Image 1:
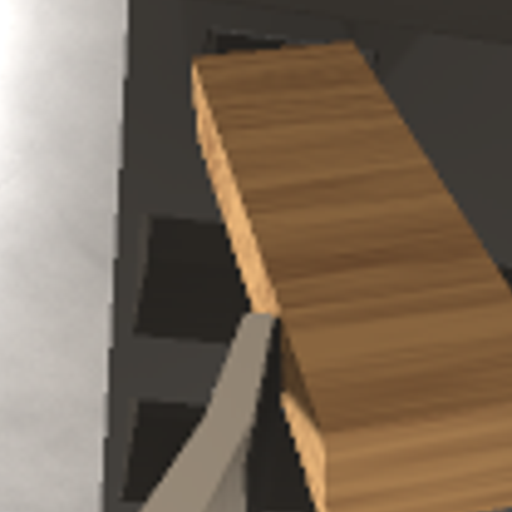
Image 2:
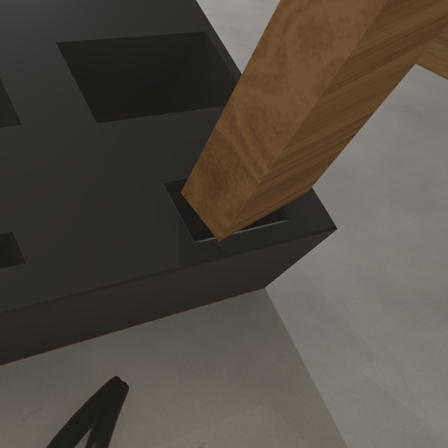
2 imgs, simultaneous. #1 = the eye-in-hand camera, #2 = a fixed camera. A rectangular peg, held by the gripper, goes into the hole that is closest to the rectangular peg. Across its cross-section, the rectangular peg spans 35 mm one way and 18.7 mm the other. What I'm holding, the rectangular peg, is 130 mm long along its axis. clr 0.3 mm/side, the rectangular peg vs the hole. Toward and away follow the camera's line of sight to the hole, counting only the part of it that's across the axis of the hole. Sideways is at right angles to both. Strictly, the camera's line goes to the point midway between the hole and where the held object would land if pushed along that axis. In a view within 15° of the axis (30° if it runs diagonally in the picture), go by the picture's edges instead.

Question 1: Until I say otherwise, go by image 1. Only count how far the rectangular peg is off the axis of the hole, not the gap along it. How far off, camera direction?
0.8 mm too close to the camera.
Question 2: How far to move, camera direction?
0.8 mm away from the camera.
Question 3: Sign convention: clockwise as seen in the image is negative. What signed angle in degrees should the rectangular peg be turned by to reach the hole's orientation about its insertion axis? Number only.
-10
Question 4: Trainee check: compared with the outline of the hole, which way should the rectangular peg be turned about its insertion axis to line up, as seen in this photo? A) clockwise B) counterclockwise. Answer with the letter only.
A
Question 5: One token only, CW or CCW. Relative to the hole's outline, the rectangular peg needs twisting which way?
CW
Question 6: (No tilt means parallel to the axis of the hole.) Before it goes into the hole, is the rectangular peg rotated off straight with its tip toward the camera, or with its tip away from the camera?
It's rotated with its tip toward the camera.
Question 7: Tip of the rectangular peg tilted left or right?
Left
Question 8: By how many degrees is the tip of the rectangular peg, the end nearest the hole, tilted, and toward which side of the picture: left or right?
11° to the left
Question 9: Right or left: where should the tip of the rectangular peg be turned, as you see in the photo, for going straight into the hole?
right
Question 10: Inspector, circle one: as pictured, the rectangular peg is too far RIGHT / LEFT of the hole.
Left
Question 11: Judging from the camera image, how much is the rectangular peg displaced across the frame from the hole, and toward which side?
2.8 mm toward the left
